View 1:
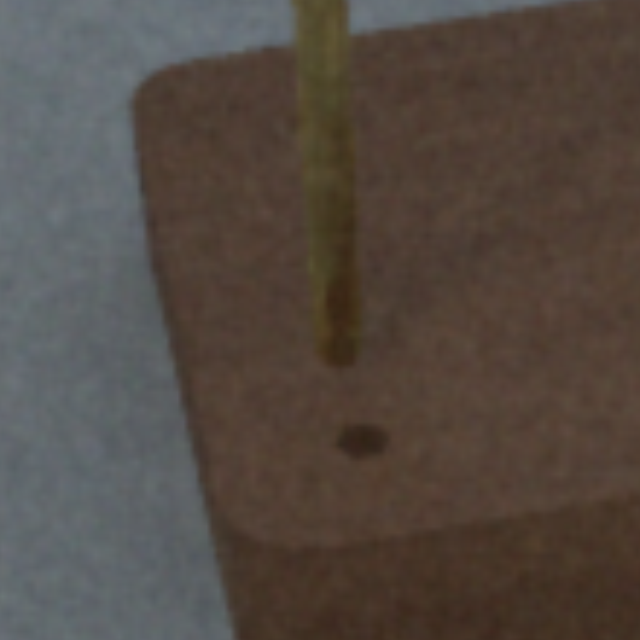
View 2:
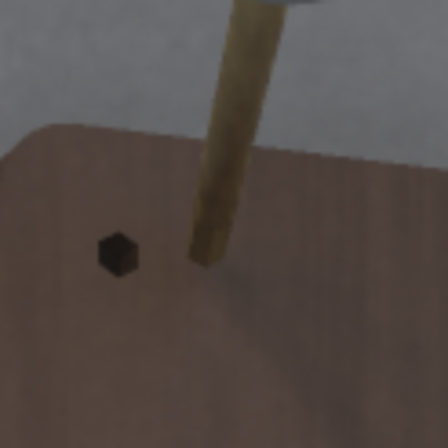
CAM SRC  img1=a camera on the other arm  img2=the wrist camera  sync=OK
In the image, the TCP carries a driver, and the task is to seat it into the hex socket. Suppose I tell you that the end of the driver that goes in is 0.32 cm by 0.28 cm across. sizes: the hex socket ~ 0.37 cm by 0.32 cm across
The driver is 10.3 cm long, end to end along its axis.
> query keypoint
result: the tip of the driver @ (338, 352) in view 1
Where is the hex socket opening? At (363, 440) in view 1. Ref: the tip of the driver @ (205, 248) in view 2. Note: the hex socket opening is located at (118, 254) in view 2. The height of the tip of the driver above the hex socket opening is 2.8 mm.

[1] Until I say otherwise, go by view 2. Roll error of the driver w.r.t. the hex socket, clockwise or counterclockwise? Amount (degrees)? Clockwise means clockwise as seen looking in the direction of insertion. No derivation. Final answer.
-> 1 deg counterclockwise
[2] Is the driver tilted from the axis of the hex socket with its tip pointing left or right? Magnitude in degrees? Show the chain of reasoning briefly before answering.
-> Tip at (205, 248)
30 mm back along its center line: (235, 113)
If it were straight, that would be at (380, 129)
The difference has a component of 135.2 px left
At about 14.18 px/mm, that's 135.2 / 14.18 = 9.5 mm
Its back end leans asin(9.5 / 30) = 18° that way, so its tip points right
Answer: 18 deg right
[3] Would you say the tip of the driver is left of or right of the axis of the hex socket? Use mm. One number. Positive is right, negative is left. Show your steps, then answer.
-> Tip at (205, 248), hex socket at (118, 254)
Gap along the axis ≈ 2.8 mm
Pushed straight in, it lands at (191, 257)
Its miss has a component of 73.5 px right
Scale that way ≈ 12.3 px/mm
Offset = 73.5 / 12.3 = 6.0 mm
Answer: +6.0
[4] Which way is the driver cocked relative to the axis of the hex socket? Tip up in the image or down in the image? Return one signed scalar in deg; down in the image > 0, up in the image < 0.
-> +1
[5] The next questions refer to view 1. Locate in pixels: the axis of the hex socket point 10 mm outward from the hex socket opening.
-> (351, 315)
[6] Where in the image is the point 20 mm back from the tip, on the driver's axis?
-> (328, 165)
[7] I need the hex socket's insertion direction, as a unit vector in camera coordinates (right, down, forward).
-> [0.10, 0.85, 0.51]
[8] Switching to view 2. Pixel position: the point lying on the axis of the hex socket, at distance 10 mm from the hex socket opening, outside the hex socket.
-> (167, 219)
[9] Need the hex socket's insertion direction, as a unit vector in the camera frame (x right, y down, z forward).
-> [-0.32, 0.12, 0.94]
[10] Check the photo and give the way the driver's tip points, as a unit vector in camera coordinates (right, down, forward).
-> [0.00, 0.15, 0.99]
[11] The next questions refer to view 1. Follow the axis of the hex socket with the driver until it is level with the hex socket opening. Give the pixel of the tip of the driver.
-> (341, 385)
